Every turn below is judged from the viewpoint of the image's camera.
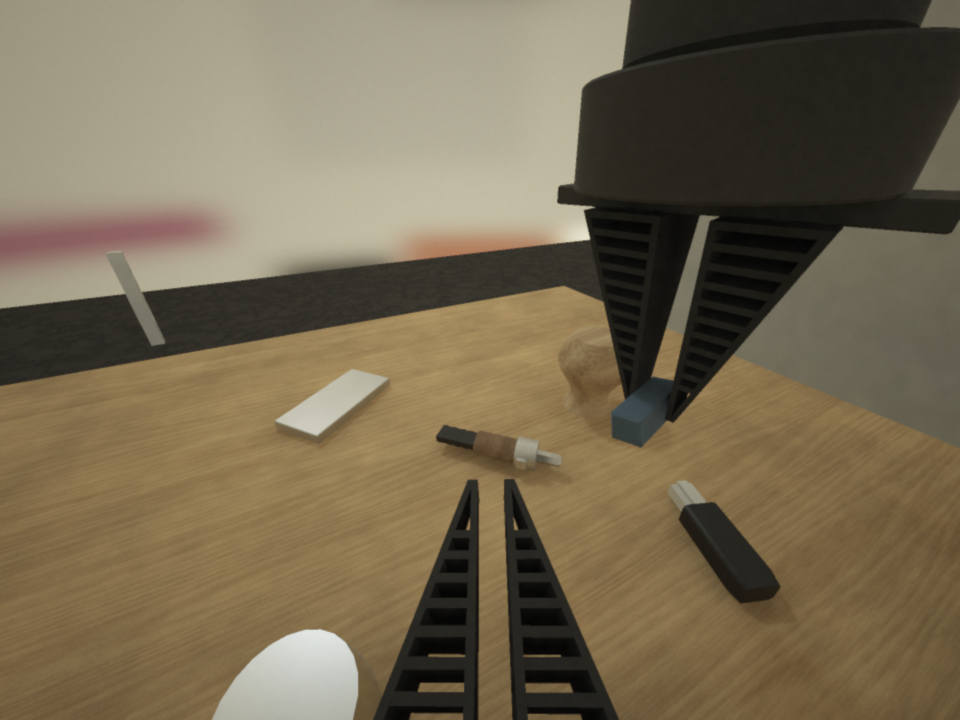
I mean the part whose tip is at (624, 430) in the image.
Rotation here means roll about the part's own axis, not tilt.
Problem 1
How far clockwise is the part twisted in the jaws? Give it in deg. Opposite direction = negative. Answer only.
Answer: -12
